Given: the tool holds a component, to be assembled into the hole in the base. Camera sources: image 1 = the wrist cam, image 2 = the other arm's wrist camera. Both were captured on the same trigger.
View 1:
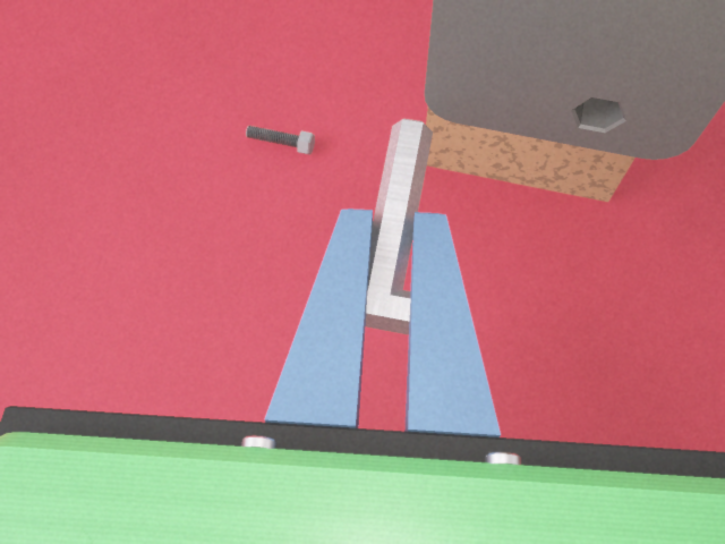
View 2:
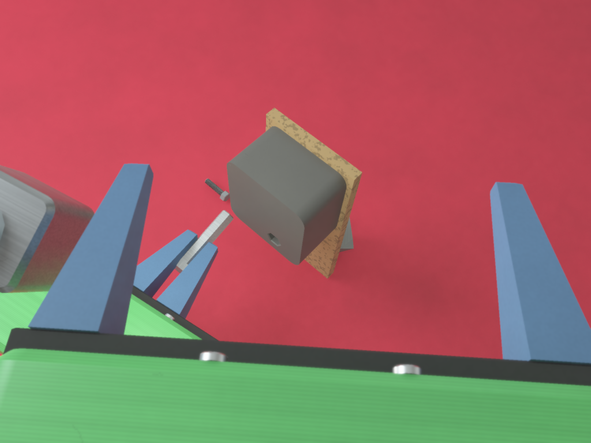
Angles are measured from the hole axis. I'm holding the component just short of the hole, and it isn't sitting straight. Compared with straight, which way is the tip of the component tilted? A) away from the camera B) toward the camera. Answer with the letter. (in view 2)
B
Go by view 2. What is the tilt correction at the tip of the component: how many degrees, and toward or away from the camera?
11° away from the camera
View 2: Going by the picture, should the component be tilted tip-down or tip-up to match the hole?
tip-down
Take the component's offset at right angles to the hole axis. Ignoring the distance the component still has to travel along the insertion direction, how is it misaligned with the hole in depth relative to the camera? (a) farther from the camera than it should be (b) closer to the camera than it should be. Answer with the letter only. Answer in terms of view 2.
a
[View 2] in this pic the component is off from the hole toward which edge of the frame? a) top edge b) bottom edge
a
